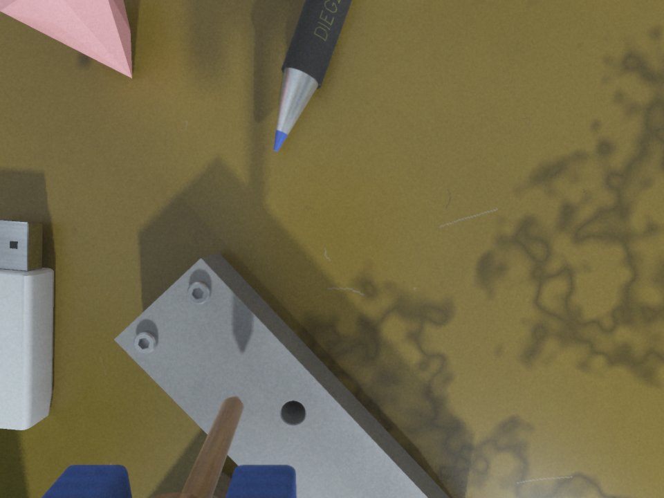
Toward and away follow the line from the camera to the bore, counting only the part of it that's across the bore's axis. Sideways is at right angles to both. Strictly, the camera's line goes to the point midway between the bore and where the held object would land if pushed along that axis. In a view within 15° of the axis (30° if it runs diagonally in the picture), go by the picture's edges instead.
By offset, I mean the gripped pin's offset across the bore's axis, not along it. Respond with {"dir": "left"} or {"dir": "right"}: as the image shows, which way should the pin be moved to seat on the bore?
{"dir": "right"}
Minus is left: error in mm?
-13.2 mm
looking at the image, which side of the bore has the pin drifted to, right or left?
left
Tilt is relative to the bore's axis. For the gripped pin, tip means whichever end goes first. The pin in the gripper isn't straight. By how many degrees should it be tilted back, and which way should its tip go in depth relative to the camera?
8°, tip away from the camera
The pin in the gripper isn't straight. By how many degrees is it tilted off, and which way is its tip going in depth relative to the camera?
8°, tip toward the camera
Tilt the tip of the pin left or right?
Right
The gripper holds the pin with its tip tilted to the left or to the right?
The tip is tilted to the left.
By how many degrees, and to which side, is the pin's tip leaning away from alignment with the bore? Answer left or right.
4 degrees, left
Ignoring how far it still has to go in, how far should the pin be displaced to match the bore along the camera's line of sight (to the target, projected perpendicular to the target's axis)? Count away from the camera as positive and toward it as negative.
+1.5 mm
